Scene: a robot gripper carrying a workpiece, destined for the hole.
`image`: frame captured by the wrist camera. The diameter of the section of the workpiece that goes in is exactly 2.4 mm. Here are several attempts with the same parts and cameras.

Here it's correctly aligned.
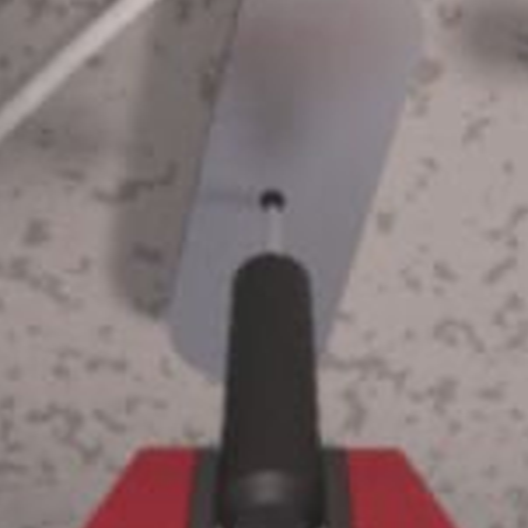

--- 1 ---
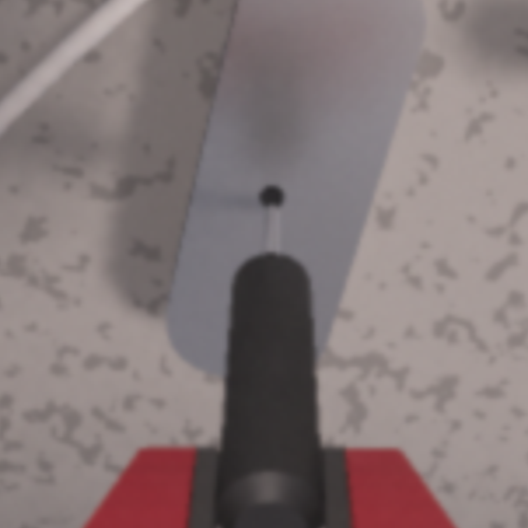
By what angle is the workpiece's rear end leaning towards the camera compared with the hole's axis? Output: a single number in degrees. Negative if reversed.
0
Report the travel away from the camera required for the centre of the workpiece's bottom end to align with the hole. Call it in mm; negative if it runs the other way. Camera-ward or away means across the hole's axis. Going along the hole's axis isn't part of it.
-1.3

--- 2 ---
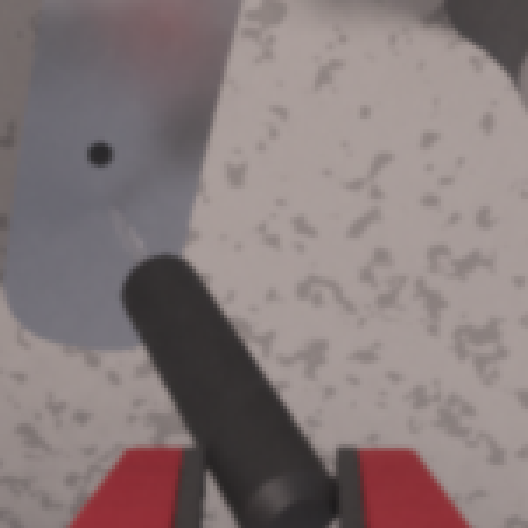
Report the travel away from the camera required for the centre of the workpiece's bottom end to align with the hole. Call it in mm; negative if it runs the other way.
-8.1

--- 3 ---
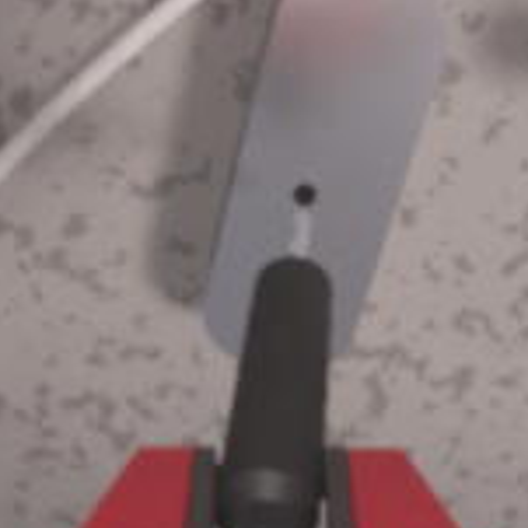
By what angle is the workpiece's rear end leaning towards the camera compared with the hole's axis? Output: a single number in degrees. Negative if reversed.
+1
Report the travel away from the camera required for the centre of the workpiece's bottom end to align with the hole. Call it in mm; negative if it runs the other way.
+2.1

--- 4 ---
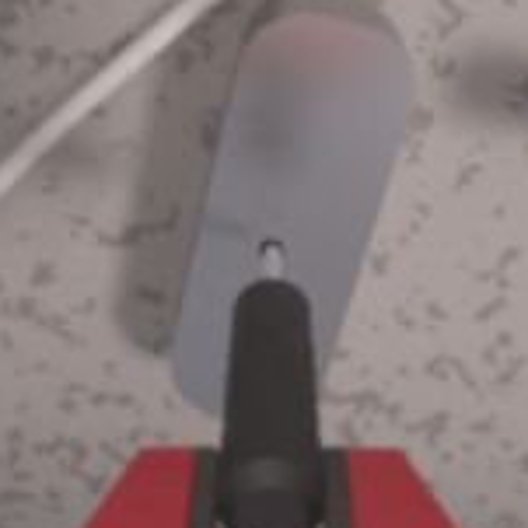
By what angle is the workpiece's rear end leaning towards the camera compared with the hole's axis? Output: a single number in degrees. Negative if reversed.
+6
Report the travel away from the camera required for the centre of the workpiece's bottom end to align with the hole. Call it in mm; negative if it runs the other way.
+2.8

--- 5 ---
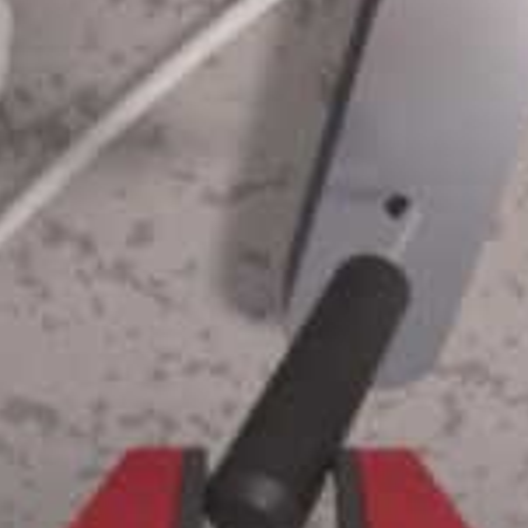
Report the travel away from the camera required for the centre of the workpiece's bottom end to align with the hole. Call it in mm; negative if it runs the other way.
+0.9

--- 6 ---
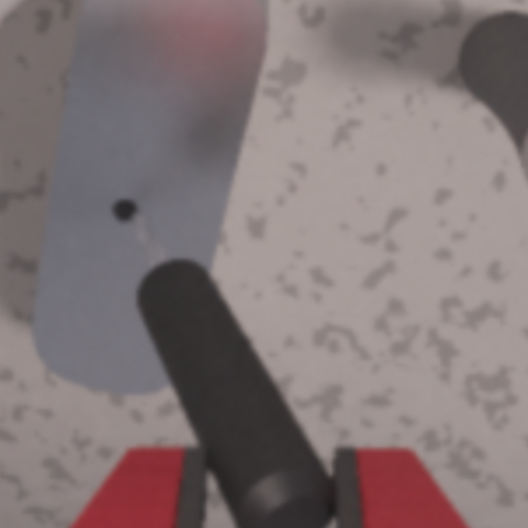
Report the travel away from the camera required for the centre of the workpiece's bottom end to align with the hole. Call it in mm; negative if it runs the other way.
+0.8

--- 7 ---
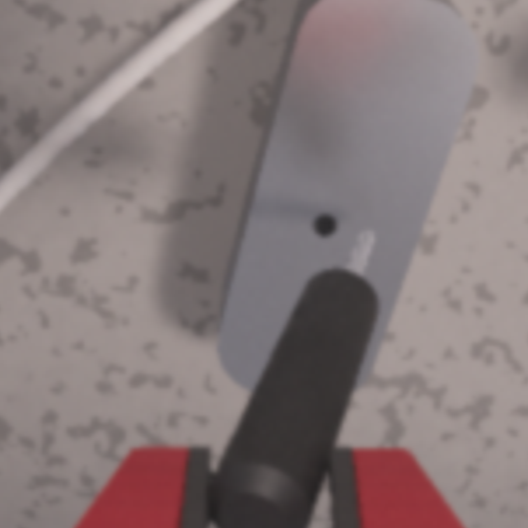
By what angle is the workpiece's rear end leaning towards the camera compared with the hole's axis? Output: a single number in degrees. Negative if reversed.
+5
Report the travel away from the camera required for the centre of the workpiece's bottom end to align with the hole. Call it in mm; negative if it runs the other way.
+0.1
